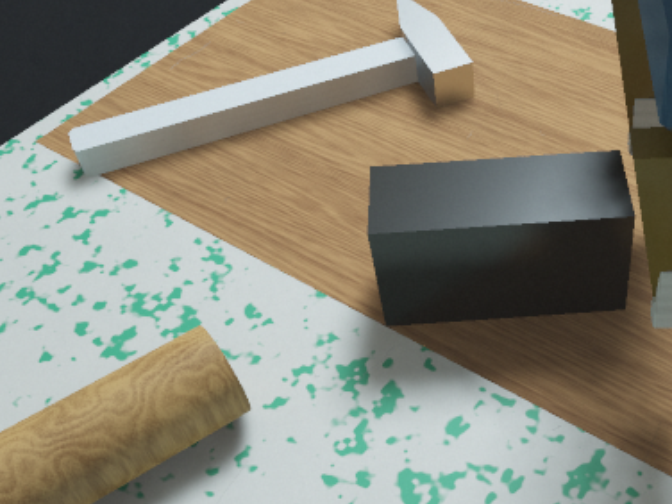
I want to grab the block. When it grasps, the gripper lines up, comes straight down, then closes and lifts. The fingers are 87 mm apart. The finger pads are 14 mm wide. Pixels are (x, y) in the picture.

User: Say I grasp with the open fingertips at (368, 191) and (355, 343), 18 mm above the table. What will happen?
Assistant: It's held firmly, and lifts cleanly.
